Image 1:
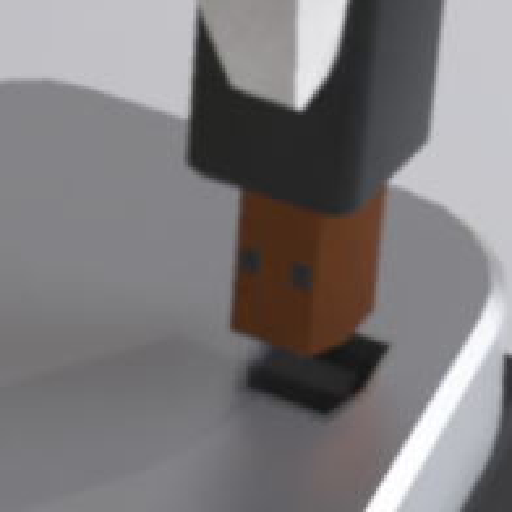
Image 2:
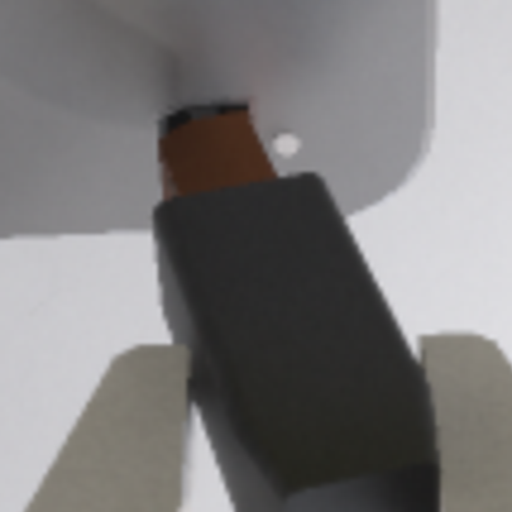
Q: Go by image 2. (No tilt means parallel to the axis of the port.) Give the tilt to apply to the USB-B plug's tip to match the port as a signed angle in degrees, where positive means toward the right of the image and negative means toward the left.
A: +14°
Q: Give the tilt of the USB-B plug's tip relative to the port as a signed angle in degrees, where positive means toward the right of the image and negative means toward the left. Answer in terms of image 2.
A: -14°
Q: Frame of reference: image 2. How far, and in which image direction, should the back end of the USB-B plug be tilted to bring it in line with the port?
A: 14° to the left
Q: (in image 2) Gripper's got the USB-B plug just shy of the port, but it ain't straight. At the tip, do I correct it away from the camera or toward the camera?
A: Toward
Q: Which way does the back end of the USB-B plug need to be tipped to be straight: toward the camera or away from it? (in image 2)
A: The back end needs to be tipped away from the camera.
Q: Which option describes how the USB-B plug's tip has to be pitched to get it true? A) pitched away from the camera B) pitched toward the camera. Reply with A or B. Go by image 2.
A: B
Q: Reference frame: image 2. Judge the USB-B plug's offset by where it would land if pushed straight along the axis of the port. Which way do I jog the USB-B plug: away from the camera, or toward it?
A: away
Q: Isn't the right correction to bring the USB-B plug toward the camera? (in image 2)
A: No
